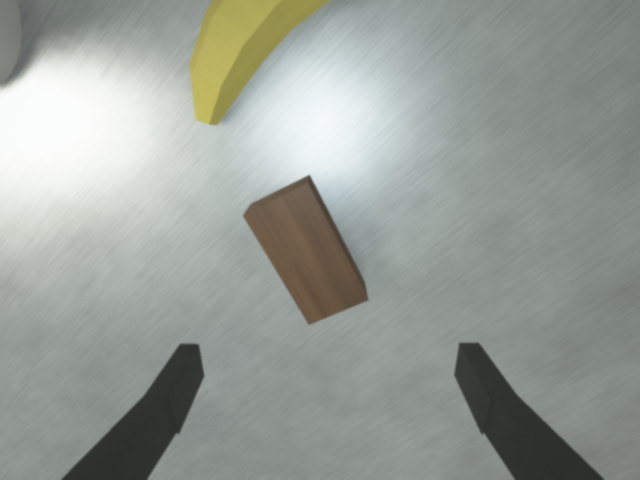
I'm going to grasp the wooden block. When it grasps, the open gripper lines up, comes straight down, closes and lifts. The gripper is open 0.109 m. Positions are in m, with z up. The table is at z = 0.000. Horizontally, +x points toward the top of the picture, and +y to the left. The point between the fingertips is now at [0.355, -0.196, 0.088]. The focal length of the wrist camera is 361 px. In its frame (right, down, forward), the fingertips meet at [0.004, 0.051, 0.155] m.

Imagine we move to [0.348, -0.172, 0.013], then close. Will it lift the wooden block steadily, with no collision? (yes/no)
yes

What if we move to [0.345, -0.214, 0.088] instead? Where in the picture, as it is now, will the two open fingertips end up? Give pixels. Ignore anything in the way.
[246, 380] and [495, 379]

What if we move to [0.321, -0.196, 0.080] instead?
[215, 405] and [440, 405]
